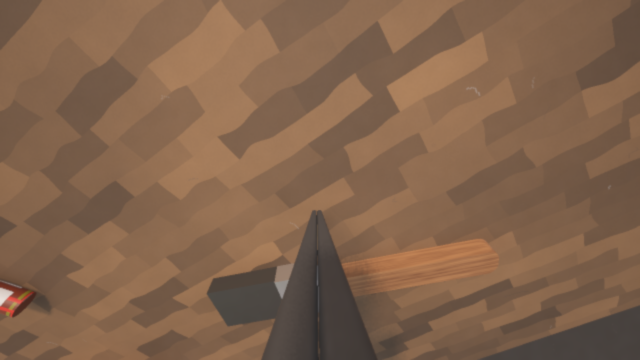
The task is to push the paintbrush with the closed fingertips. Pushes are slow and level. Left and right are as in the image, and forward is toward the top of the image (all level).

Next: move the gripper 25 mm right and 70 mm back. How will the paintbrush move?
It slides, and turns clockwise by about 20° (seen from above).

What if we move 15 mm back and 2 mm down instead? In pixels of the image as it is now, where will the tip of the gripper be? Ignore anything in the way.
[317, 237]

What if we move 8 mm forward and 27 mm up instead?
[317, 238]

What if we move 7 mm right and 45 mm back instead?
[327, 275]
